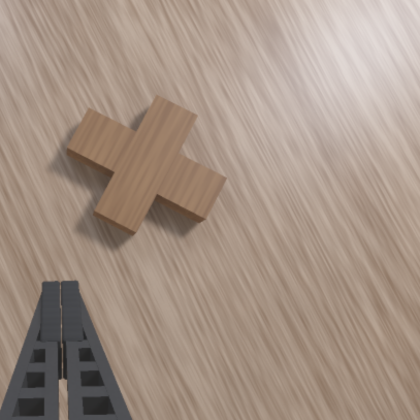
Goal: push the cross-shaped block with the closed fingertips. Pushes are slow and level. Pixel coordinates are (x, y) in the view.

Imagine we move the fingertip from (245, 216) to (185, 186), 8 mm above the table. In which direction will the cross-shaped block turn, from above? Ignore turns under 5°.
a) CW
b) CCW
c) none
c
